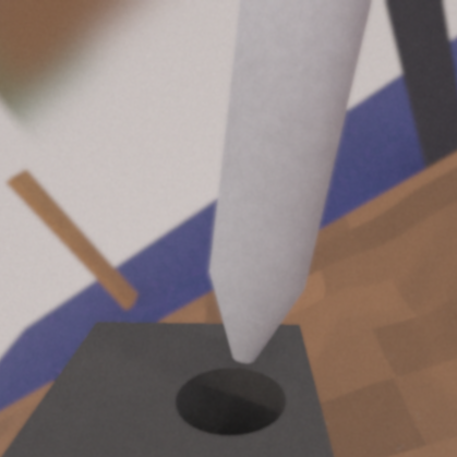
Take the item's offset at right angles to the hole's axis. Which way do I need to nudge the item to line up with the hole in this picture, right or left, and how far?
Left, 1.9 mm
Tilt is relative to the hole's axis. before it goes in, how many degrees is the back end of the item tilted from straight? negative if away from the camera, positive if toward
-9°
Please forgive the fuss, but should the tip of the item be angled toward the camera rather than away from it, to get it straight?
No
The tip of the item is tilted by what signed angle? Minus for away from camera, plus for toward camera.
+9°
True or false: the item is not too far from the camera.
False
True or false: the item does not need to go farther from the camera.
True
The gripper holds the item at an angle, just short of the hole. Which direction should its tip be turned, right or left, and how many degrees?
Right, 9 degrees
